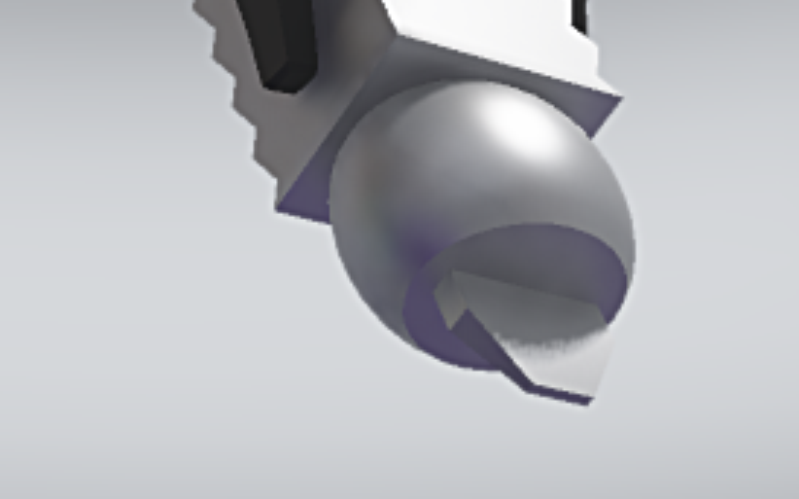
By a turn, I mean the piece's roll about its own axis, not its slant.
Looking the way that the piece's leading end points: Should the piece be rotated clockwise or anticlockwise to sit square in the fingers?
clockwise
